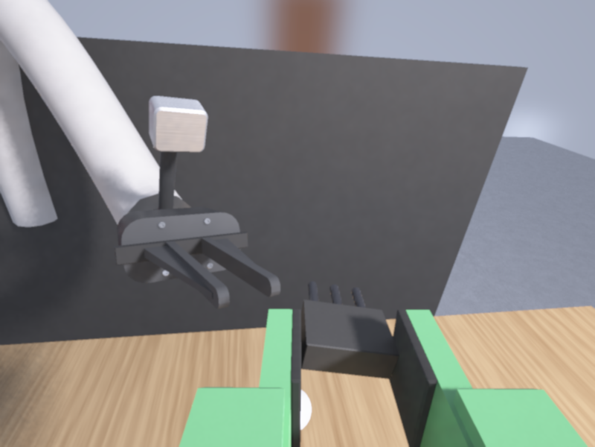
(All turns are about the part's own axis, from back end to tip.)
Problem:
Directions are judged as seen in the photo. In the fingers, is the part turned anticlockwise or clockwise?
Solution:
Clockwise
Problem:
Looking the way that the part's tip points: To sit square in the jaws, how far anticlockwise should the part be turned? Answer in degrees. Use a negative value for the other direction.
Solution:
10
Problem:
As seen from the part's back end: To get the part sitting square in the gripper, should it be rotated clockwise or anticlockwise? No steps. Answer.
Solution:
Anticlockwise
